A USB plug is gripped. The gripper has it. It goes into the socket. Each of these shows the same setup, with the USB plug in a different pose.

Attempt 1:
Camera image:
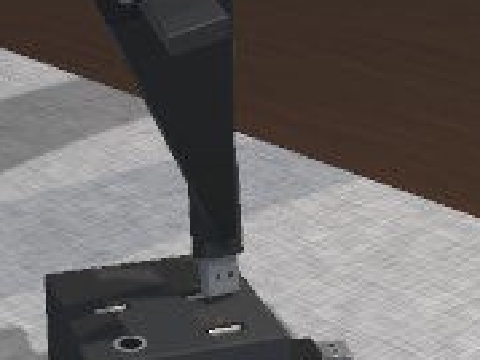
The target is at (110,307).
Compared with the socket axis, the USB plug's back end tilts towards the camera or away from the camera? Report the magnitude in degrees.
Away, 16°
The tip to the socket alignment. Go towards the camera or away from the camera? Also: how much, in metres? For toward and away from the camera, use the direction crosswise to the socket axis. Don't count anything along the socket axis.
Towards, 0.0047 m
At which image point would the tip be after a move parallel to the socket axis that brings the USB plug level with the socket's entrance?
(220,298)
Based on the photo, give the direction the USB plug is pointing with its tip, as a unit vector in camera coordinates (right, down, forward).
[0.06, 0.99, 0.15]
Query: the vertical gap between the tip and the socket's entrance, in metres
0.0019 m

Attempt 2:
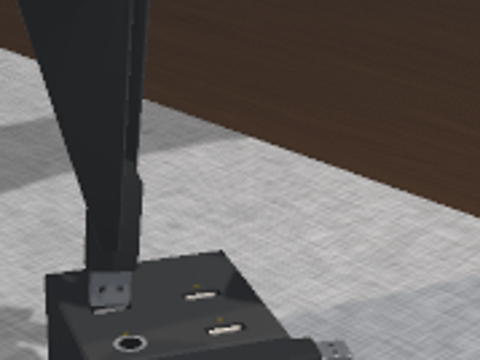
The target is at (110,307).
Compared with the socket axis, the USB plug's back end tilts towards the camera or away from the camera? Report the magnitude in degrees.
Away, 3°
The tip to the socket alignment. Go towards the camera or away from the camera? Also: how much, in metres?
Towards, 0.0017 m
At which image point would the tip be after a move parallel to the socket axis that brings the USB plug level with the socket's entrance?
(108,305)
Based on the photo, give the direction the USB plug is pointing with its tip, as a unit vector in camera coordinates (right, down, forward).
[-0.09, 0.93, 0.35]
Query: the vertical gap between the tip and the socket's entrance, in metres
0.0007 m

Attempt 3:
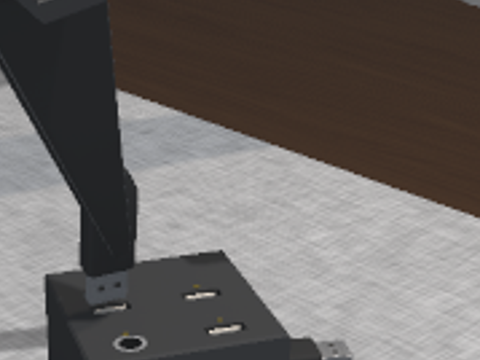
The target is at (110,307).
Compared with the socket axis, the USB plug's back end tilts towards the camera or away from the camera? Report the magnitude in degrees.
Towards, 11°
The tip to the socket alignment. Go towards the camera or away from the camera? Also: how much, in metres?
Away, 0.0010 m
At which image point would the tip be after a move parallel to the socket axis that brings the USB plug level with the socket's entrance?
(106,309)
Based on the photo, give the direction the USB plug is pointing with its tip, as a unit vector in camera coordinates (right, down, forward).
[-0.09, 0.82, 0.57]
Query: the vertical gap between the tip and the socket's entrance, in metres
0.0040 m

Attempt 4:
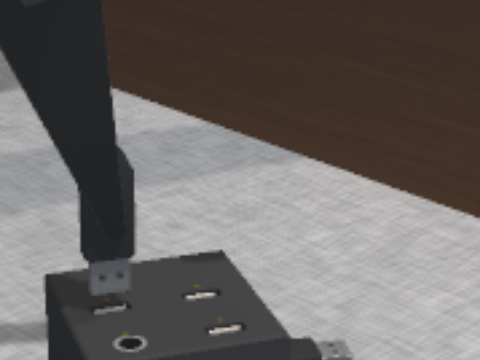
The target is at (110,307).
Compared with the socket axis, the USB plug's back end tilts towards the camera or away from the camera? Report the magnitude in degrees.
0°
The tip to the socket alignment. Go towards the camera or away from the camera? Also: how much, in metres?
0.0000 m
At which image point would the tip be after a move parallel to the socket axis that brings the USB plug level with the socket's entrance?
(110,307)
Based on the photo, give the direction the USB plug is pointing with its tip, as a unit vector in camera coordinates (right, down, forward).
[-0.01, 0.91, 0.41]
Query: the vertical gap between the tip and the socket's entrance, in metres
0.0059 m

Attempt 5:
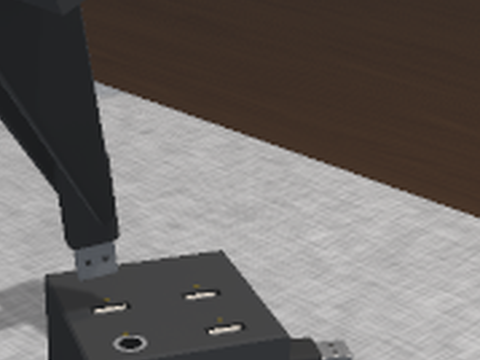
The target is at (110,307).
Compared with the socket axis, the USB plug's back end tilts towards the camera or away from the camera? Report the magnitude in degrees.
Towards, 5°
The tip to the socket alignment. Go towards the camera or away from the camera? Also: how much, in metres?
Away, 0.0009 m
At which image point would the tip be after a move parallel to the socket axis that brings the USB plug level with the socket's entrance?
(99,309)
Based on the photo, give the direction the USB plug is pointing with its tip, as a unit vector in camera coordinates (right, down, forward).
[0.07, 0.86, 0.50]
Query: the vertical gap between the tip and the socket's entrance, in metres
0.0123 m
